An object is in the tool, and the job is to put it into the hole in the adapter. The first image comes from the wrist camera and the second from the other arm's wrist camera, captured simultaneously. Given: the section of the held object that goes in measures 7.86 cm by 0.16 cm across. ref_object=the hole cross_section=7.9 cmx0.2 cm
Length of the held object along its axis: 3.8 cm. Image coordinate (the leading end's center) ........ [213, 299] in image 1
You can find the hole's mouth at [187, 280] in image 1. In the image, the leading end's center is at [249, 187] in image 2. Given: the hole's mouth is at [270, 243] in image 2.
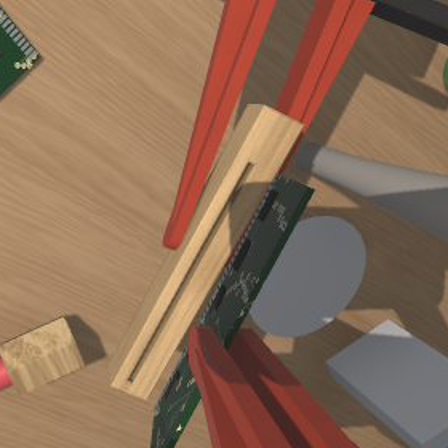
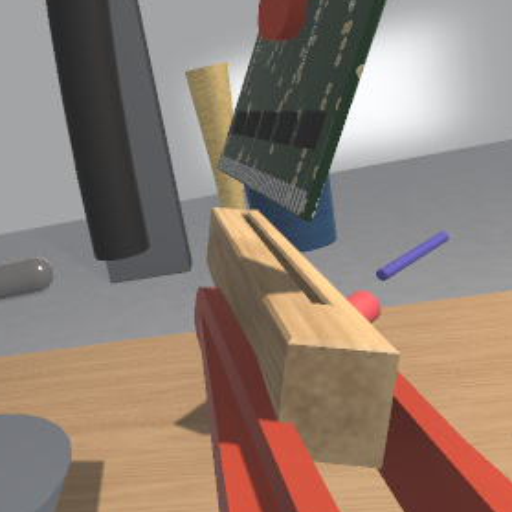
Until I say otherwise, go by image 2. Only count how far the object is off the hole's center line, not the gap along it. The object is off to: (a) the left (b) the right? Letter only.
a

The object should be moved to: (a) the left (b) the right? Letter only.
b

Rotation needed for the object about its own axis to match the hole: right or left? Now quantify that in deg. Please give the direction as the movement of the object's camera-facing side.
3° left

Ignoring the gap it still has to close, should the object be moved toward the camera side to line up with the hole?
No

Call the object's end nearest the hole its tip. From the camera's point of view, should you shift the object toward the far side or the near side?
The far side

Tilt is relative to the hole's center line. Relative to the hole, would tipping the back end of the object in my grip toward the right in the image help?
No

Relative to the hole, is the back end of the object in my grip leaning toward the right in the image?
Yes

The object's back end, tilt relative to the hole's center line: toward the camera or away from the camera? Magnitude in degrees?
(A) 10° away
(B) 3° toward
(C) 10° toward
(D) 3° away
D

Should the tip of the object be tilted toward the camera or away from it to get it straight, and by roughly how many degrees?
Away from the camera, 3°

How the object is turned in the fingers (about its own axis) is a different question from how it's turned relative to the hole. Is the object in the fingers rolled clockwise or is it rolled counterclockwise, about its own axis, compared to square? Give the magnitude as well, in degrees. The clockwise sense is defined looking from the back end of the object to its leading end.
21° clockwise
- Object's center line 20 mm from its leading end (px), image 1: [218, 322]
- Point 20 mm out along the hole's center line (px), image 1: [202, 304]
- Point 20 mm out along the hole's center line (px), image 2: [281, 148]
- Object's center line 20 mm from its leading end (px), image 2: [279, 92]
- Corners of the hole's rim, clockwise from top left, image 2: [240, 212], [247, 212], [325, 300], [312, 299]
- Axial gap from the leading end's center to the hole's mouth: 11.7 mm
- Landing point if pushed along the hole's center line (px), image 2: [243, 242]
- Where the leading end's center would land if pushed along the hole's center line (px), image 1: [204, 285]

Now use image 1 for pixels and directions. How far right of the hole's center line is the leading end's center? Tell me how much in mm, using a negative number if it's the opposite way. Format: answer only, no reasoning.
5.4

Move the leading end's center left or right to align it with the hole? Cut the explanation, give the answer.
Left

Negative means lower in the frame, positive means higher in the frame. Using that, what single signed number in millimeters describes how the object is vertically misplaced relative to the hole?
-1.8 mm

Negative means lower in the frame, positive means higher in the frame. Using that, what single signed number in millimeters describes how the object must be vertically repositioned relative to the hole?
+1.8 mm
